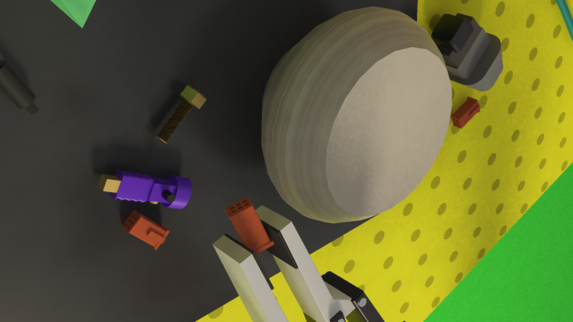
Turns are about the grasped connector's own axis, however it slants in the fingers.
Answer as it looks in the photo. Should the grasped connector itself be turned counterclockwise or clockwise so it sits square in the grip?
Counterclockwise
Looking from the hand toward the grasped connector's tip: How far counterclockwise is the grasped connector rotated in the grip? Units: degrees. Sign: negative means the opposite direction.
+16
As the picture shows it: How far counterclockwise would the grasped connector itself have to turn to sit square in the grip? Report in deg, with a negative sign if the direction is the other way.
+16
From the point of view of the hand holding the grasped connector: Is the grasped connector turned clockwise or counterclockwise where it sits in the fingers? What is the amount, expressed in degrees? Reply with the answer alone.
Counterclockwise, 16°
